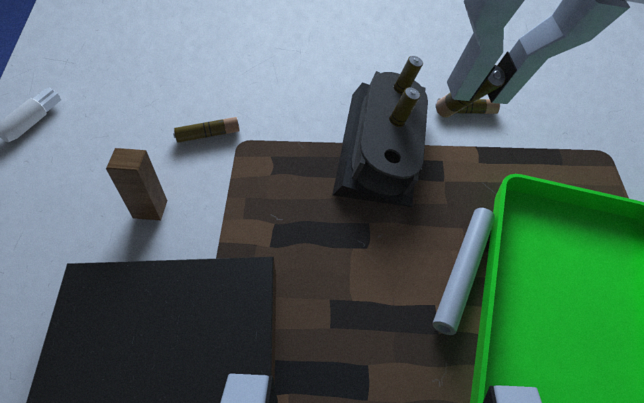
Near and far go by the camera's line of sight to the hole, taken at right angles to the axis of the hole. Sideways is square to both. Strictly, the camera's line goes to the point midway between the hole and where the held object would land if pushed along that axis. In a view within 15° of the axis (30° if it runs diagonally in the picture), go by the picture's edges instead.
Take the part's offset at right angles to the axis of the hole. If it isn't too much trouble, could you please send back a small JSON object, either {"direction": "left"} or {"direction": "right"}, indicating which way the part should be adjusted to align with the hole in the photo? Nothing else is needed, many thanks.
{"direction": "left"}
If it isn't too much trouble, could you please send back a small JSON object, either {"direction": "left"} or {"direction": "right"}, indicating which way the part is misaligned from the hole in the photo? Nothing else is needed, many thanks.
{"direction": "right"}
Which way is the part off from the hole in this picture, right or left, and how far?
Right, 10 mm
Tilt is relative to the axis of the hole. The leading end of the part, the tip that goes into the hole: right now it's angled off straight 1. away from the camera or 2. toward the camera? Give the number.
1
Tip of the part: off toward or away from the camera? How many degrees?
Away, 19°
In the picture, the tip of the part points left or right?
left
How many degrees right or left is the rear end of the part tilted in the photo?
14° right.
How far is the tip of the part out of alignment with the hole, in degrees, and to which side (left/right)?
14 degrees, left
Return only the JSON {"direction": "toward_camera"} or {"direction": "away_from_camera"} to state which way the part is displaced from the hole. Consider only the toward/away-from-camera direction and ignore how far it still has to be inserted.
{"direction": "toward_camera"}
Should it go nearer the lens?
No
